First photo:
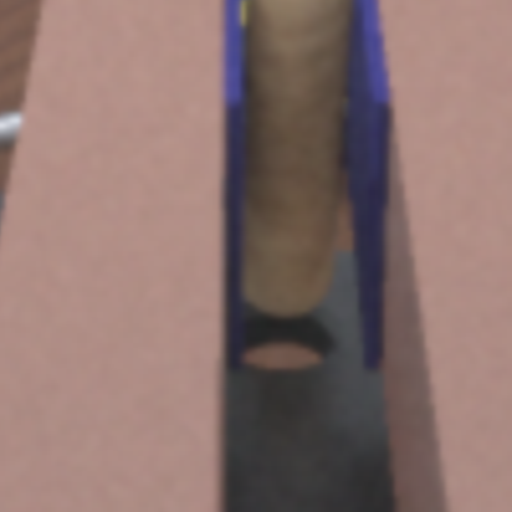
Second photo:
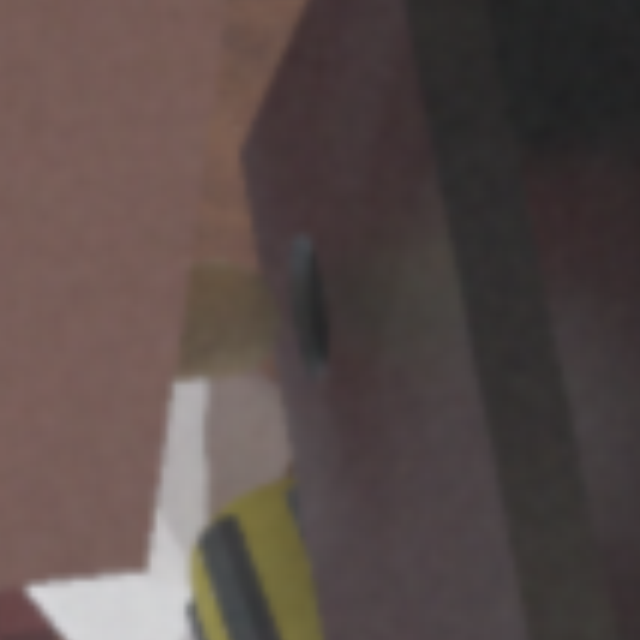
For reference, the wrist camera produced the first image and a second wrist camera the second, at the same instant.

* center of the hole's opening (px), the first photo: (281, 331)
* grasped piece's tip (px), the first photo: (283, 306)
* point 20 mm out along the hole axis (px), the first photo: (282, 127)
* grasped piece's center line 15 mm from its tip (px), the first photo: (291, 156)
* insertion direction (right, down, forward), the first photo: [0.02, 0.87, 0.49]
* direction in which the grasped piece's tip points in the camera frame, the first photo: [-0.03, 0.86, 0.51]
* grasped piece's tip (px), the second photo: (277, 316)
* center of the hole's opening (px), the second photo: (308, 308)
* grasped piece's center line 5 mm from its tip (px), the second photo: (206, 321)
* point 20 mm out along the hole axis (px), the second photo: (22, 340)
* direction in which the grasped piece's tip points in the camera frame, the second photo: [1.00, -0.07, 0.07]
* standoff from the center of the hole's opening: 2 mm
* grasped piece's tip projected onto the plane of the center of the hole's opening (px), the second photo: (306, 313)
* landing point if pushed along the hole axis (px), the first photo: (282, 326)
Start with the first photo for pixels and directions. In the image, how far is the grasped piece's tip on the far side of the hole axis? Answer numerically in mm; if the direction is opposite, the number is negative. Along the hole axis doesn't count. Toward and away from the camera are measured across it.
1
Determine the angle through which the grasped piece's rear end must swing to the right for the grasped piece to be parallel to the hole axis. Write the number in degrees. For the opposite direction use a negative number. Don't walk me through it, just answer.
-2
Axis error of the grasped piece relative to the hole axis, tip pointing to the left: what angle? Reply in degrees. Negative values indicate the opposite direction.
2
